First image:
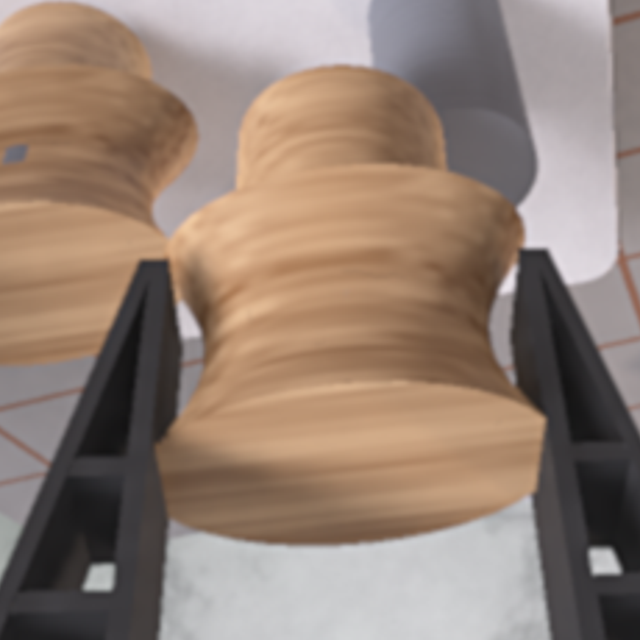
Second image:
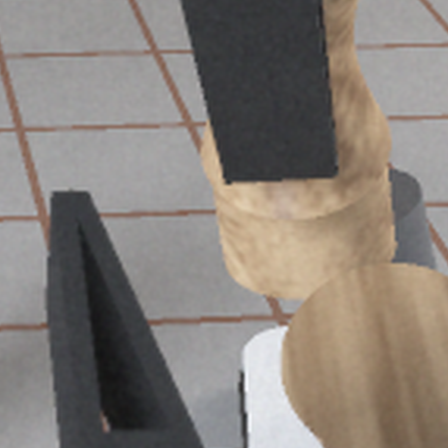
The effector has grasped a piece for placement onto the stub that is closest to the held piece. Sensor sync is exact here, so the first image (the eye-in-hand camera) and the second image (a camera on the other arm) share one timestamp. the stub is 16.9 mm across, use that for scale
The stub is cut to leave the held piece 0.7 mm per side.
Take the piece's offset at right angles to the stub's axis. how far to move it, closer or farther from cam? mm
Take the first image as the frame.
farther, 6.5 mm

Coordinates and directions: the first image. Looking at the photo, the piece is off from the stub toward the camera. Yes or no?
Yes

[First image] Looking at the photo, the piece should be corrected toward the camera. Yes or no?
No

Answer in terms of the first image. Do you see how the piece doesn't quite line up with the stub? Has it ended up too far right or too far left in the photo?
It's ended up too far left.

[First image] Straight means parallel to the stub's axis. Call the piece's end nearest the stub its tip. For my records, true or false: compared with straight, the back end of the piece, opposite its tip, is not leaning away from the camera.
False

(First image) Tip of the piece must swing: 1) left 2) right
1
